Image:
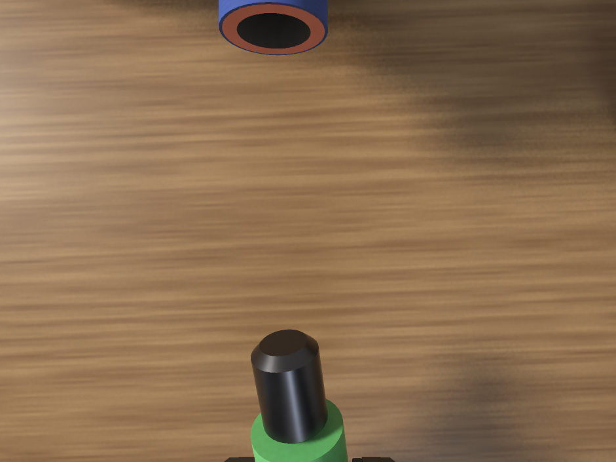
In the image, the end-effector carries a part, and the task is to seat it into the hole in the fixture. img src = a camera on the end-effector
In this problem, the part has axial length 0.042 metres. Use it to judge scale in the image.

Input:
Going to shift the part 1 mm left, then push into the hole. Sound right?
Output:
No. Swing the part's rear end 8° left and 15° towards the camera, pivoting on its tip. Then make that move, and push it straight in.
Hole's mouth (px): [274, 32]
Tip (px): [283, 342]
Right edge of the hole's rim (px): [310, 33]
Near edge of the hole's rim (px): [273, 12]
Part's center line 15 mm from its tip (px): [297, 431]
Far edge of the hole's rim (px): [274, 48]
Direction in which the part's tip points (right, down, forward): [-0.13, -0.96, -0.26]
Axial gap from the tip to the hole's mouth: 43 mm
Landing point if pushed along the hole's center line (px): [283, 32]
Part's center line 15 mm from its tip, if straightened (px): [283, 450]
